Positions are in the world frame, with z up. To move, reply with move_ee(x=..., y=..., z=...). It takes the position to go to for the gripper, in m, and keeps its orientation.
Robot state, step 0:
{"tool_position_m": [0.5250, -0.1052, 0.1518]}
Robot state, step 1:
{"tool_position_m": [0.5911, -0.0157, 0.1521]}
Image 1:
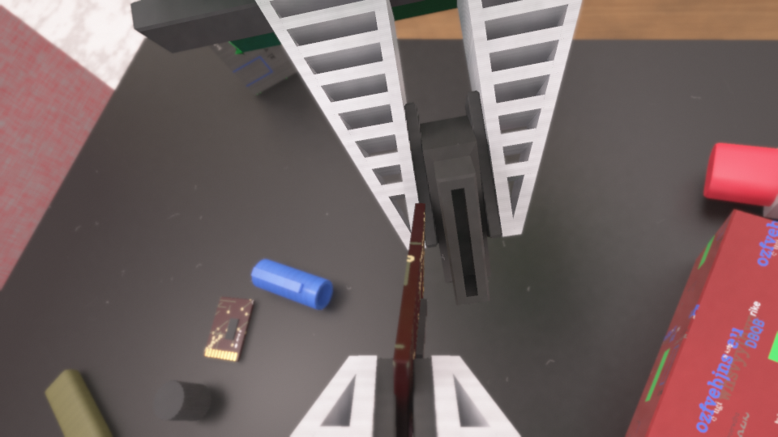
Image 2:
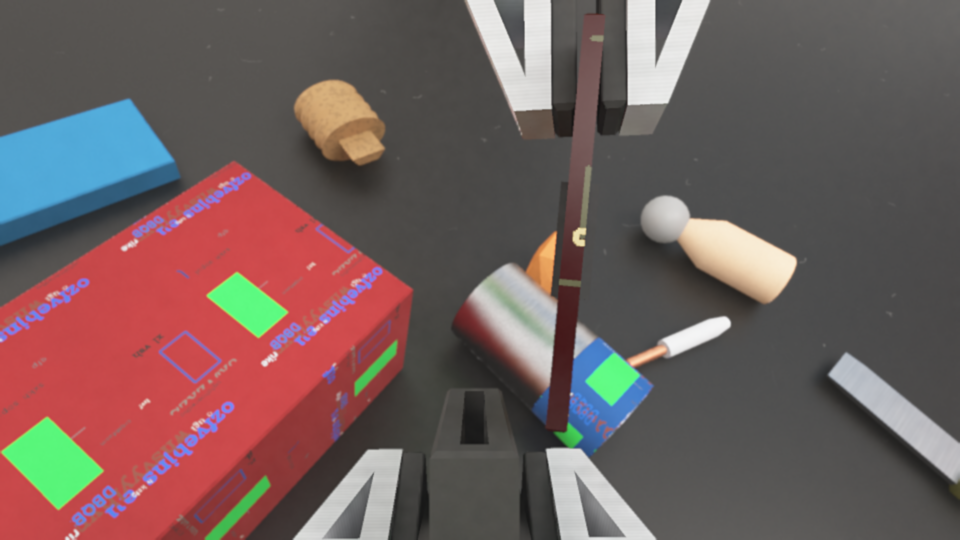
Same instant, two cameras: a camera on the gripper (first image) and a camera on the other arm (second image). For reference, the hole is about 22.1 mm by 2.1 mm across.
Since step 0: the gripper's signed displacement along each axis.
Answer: [0.0661, 0.0895, 0.0003]
